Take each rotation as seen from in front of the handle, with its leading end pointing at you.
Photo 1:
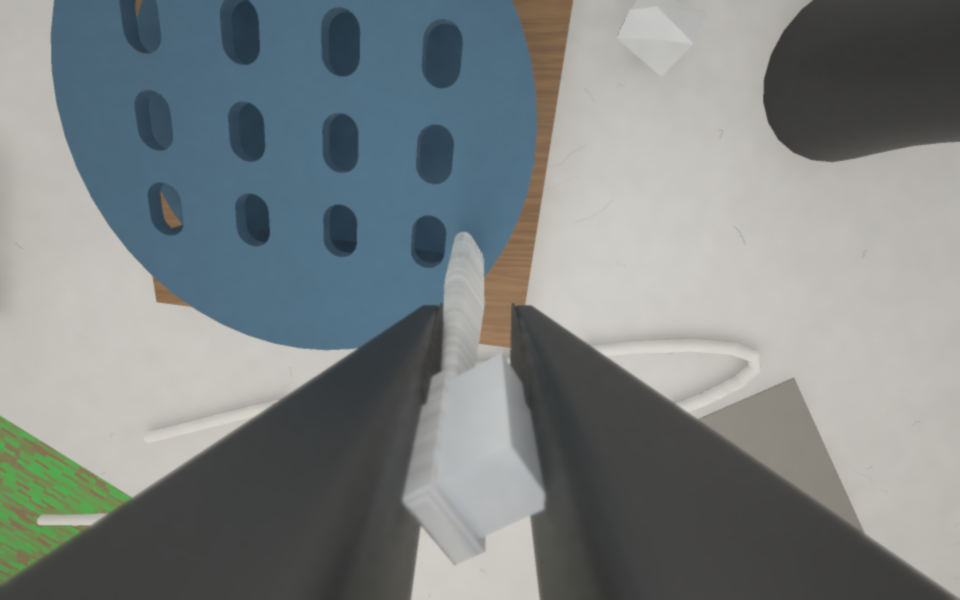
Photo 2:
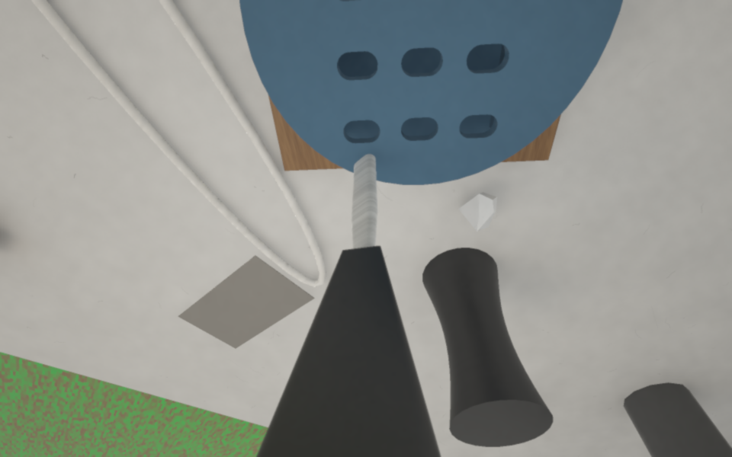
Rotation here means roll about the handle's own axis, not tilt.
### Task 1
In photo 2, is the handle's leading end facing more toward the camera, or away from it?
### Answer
Away

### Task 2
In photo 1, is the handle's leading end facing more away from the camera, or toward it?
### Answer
Away

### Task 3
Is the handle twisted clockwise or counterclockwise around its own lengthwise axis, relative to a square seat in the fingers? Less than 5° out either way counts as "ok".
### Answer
Clockwise
